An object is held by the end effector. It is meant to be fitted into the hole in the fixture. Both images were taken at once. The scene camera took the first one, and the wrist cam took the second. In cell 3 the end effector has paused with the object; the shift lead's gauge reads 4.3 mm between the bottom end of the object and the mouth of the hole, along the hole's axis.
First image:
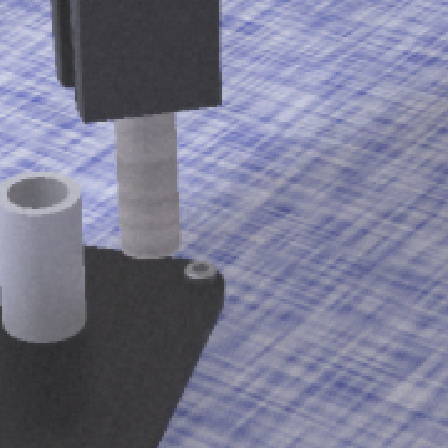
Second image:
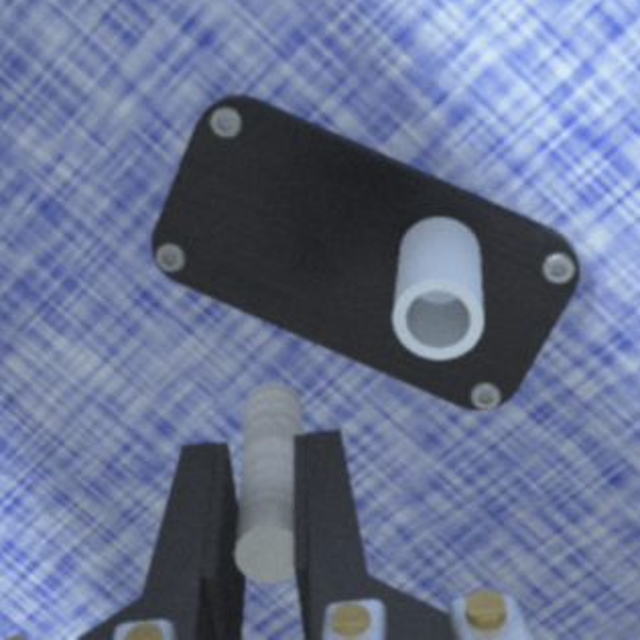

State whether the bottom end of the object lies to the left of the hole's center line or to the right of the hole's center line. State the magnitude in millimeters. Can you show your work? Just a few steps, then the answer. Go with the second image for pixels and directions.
Tip at [273, 406], hole at [438, 319]
Gap along the axis ≈ 4.3 mm
Pushed straight in, it lands at [277, 393]
Its miss has a component of 145.8 px to the left
Scale that way ≈ 5.63 px/mm
Offset = 145.8 / 5.63 = 25.9 mm
Answer: Left, 25.9 mm
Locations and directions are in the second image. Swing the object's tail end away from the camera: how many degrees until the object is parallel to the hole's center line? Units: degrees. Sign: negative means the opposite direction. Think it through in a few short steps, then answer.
Tip at [273, 406]
30 mm back along its center line: [270, 513]
If it were straight, that would be at [242, 515]
The difference has a component of 5.3 px nearer to the camera
At about 5.39 px/mm, that's 5.3 / 5.39 = 1.0 mm
Its tail end leans asin(1.0 / 30) = 2° that way, so its tip points further from the camera
Answer: 2
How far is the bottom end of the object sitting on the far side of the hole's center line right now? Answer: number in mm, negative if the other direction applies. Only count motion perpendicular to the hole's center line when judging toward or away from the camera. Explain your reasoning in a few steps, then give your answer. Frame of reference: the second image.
The second image: tip at [273, 406], hole at [438, 319]
The first image: tip at [150, 246], hole at [37, 192]
Let g be the gap along the axis, d the offset away from the second image's camera, and s the offset to the right in the second image
s ≈ -25.9 mm
In the second image it looks 16.8 mm out along the axis: 0.47 g + 0.87 d + 0.13 s = 16.8
In the first image it looks -10.1 mm out along the axis: 0.86 g - 0.04 d + 0.5 s = -10.1
Solving: g = 4.3 mm, d = 20.9 mm
Answer: 20.9
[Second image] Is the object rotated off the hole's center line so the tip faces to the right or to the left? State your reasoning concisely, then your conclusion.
Tip at [273, 406]
30 mm back along its center line: [270, 513]
If it were straight, that would be at [242, 515]
The difference has a component of 27.2 px to the right
At about 6.56 px/mm, that's 27.2 / 6.56 = 4.1 mm
Its tail end leans asin(4.1 / 30) = 8° that way, so its tip points to the left
Answer: Left
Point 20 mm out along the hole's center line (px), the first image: [32, 93]
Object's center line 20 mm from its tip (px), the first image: [145, 134]
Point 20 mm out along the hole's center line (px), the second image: [436, 380]
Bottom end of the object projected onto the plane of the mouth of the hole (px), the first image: [151, 268]
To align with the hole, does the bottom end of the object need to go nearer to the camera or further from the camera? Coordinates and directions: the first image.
Further
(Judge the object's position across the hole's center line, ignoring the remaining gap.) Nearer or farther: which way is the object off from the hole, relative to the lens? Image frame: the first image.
Nearer
